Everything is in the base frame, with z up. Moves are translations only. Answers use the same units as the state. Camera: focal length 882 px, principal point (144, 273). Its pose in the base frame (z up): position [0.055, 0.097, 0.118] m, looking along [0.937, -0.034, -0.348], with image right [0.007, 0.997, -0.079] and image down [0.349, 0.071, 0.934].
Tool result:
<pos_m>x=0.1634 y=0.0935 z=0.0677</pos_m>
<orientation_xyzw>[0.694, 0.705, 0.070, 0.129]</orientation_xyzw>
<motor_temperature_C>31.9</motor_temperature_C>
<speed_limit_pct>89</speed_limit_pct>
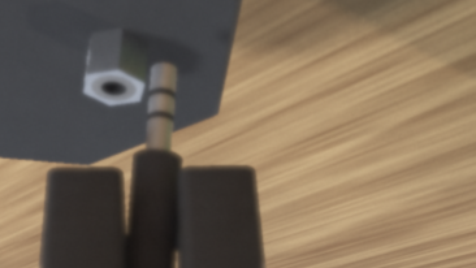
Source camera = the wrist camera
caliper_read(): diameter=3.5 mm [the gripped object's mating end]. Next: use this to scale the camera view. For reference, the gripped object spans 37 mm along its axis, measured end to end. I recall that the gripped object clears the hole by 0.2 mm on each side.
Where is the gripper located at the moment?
x=0.1634 y=0.0935 z=0.0677
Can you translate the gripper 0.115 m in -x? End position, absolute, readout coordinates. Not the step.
x=0.0484 y=0.0935 z=0.0677
